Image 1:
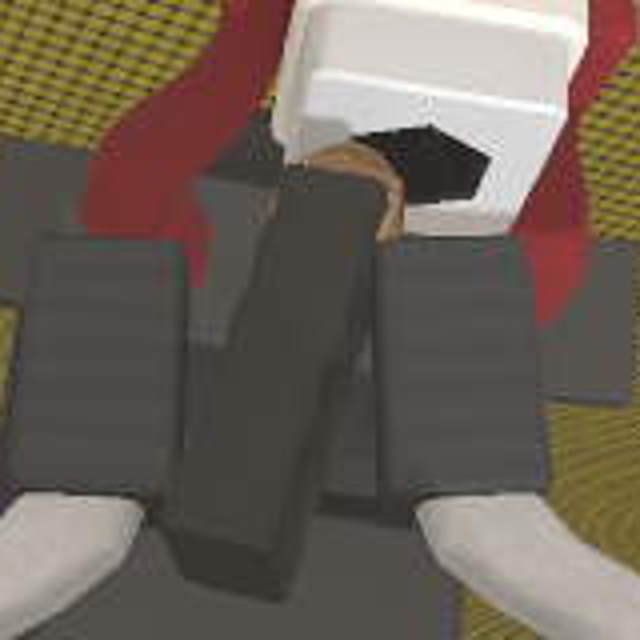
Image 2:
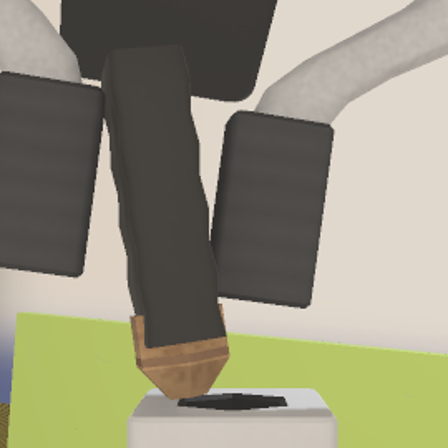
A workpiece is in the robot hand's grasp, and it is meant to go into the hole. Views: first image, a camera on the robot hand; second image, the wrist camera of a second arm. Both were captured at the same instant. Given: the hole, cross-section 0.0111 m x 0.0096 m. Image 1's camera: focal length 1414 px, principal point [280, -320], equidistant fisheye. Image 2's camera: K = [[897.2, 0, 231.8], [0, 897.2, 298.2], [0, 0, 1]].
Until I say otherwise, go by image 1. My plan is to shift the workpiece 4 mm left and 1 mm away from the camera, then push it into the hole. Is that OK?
No. That move goes the wrong way. Tilt the workpiece's back end 8.0° right, pivoting on its tip. Turn it 12.7° clockwise, as seen from its back end. Shift the workpiece 4 mm right and 1 mm away from the camera. Then guide it straight in.
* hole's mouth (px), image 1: [413, 168]
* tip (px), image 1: [356, 157]
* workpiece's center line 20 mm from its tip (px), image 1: [283, 391]
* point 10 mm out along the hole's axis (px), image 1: [402, 284]
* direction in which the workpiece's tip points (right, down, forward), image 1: [0.27, -0.57, 0.77]
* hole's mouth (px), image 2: [232, 401]
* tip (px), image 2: [187, 395]
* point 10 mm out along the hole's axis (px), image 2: [232, 299]
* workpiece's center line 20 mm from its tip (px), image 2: [158, 195]
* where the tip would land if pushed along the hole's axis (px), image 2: [187, 400]
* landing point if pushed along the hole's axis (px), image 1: [357, 152]
